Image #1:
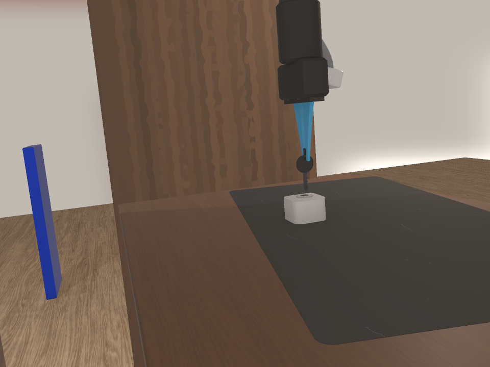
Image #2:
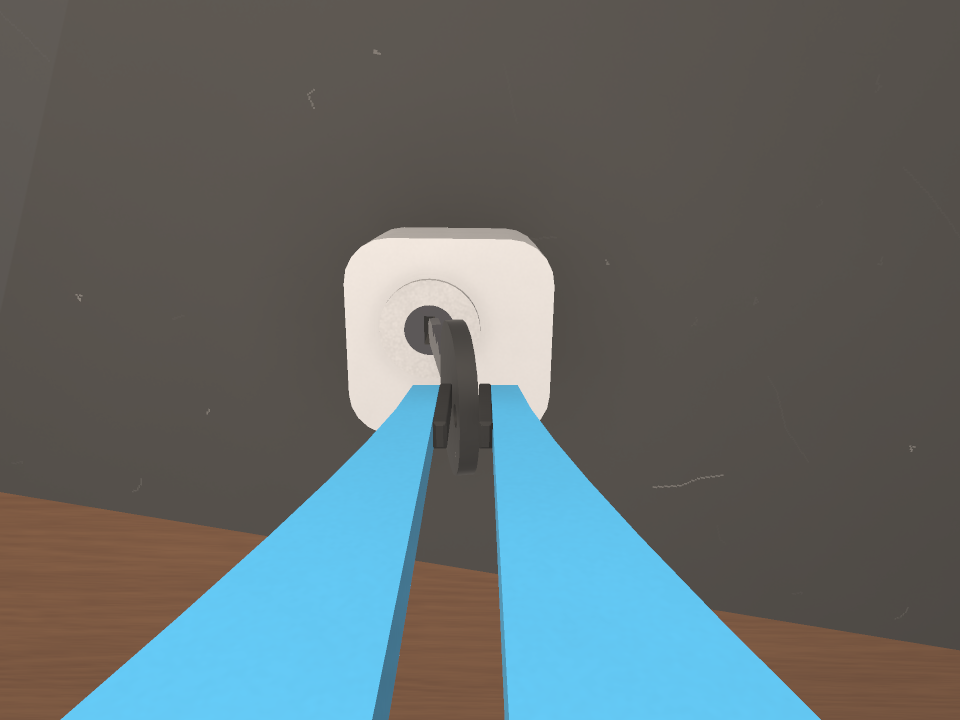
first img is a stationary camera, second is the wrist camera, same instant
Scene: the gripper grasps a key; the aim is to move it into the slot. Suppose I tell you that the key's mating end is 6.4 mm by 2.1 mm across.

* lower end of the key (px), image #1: (306, 190)
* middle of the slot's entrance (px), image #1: (304, 195)
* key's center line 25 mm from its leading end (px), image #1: (305, 174)
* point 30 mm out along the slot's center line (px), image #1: (303, 175)
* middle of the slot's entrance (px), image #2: (429, 330)
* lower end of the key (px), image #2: (432, 326)
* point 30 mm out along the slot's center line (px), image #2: (418, 365)
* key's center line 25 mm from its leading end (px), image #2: (445, 363)
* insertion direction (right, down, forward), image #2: [0.00, -0.28, 0.96]
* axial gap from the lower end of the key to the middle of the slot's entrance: 6 mm
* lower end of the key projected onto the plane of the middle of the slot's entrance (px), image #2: (434, 321)
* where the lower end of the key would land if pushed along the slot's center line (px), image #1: (306, 195)
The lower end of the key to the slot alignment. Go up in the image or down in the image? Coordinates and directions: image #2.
down
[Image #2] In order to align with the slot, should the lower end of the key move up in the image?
no
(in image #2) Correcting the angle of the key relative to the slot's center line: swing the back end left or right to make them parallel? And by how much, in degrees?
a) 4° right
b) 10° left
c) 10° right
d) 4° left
b
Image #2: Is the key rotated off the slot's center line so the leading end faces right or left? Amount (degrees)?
10° left
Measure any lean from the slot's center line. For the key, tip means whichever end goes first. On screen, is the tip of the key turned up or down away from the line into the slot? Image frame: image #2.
up
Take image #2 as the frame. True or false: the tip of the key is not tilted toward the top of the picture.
False
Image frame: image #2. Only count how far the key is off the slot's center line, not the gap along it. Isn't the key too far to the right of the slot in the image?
Yes
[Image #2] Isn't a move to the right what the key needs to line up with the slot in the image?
No
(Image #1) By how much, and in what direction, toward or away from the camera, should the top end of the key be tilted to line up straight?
11° away from the camera
